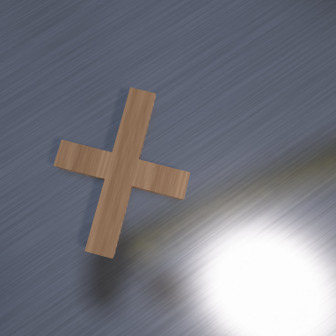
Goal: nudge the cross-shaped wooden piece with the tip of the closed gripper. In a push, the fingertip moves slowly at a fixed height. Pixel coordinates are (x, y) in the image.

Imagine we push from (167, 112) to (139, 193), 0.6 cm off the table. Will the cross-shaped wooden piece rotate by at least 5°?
Yes.
